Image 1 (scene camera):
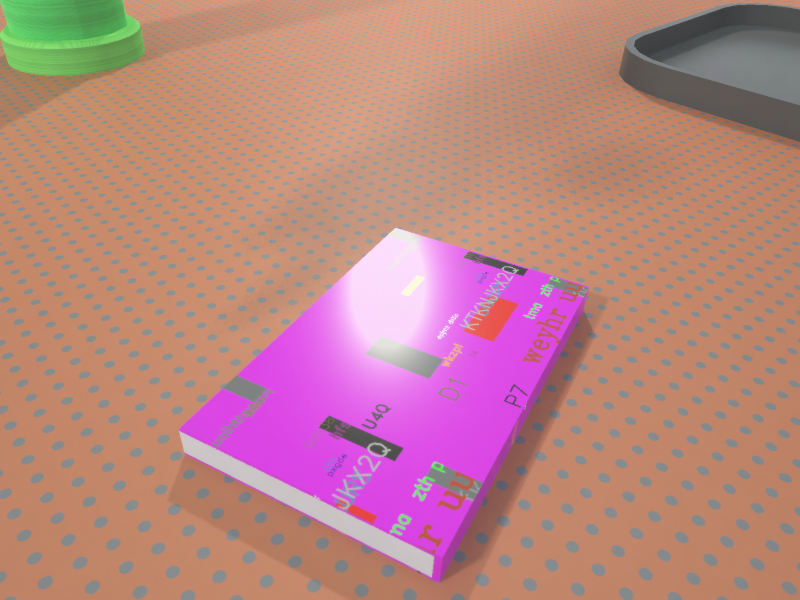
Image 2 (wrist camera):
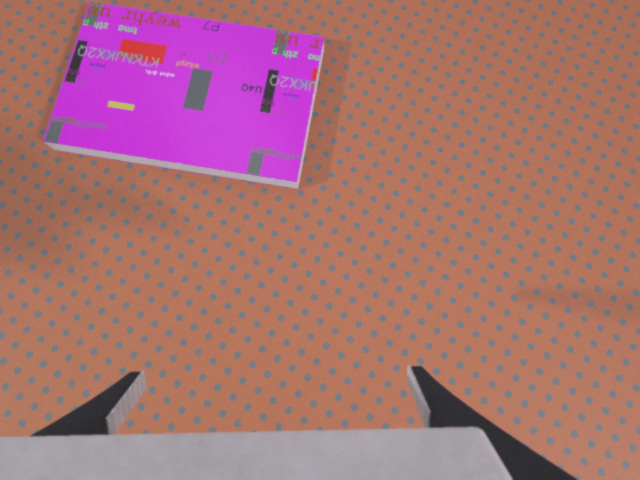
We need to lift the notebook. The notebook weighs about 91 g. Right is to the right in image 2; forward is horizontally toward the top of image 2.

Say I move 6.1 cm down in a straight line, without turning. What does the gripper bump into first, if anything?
Nothing
